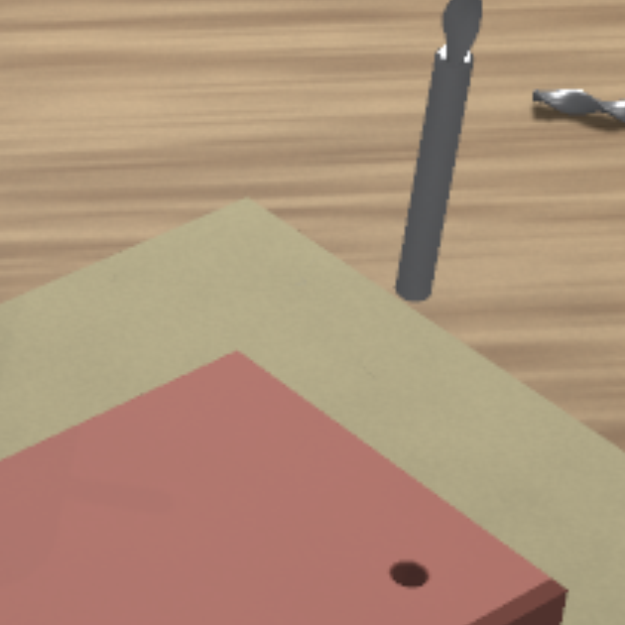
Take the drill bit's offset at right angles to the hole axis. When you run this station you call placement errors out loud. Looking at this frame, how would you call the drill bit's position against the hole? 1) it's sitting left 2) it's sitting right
1

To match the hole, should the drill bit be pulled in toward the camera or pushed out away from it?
Pulled in

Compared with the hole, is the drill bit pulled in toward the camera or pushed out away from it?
Pushed out

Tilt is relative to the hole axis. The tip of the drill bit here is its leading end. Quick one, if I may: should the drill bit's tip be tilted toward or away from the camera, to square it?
Toward

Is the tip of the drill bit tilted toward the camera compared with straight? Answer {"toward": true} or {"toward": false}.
{"toward": false}

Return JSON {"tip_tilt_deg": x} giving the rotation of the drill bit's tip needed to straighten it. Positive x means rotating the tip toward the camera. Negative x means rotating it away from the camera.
{"tip_tilt_deg": 6}
